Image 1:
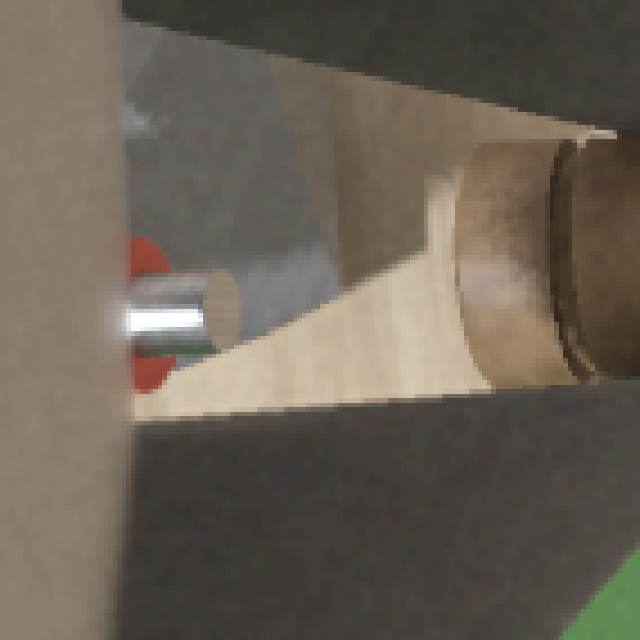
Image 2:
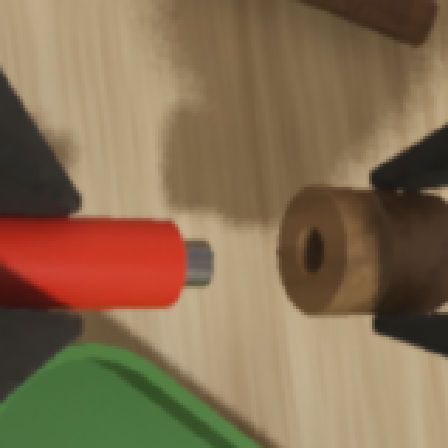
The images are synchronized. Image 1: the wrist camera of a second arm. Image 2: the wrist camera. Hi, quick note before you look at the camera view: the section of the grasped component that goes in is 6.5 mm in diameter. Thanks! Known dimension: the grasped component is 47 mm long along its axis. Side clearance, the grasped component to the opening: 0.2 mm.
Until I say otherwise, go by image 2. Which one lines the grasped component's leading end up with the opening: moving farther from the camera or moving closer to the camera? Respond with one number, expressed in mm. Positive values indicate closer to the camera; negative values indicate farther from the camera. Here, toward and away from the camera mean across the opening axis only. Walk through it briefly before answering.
Image 2: tip at (204, 264), opening at (310, 250)
Image 1: tip at (223, 309), opening at (489, 265)
Let g be the gap along the axis, d the offset away from image 2's camera, and s the offset downward in image 2
s ≈ 2.1 mm
In image 2 it looks 14.4 mm out along the axis: 0.83 g + 0.56 d = 14.4
In image 1 it looks 18.3 mm out along the axis: 0.97 g - 0.25 d = 18.3
Solving: g = 18.4 mm, d = -1.6 mm
Answer: -1.6

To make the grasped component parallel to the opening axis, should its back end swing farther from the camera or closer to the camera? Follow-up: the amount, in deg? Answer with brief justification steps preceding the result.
Tip at (204, 264)
20 mm back along its center line: (57, 263)
If it were straight, that would be at (59, 263)
The difference has a component of 1.6 px farther from the camera
At about 3.14 px/mm, that's 1.6 / 3.14 = 0.5 mm
Its back end leans asin(0.5 / 20) = 1° that way, so its tip points closer to the camera
Answer: closer, 1°
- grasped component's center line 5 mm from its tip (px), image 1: (150, 314)
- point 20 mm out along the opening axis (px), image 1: (209, 283)
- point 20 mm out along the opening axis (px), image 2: (187, 248)
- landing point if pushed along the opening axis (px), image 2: (316, 264)
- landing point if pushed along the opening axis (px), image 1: (485, 292)
